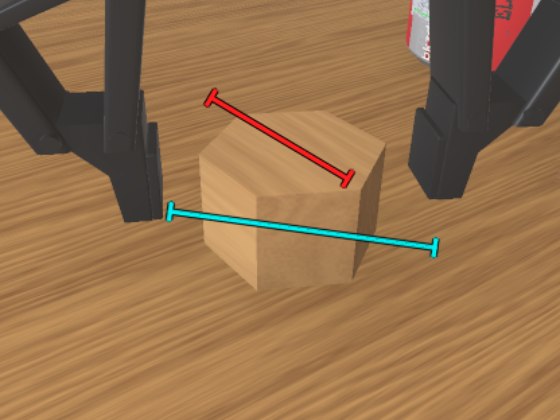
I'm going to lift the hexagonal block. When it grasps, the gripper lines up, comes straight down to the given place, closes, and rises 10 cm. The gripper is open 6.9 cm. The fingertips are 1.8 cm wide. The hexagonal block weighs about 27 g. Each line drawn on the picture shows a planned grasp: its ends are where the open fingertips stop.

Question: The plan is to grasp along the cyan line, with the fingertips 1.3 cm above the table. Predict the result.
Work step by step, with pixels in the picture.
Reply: Open fingertips: (170, 211) and (434, 247)
Way in: clear.
The fingers overlap it by 1.6 cm from their tips.
Width at the pads: 4.3 cm
Once gripped, the pads press on it head-on.
Weight: about 27 g
Center of mass: (292, 194), 1.3 cm horizontally from the middle of where it's gripped
The pads can hold that.
Answer: It's held firmly, and lifts cleanly.
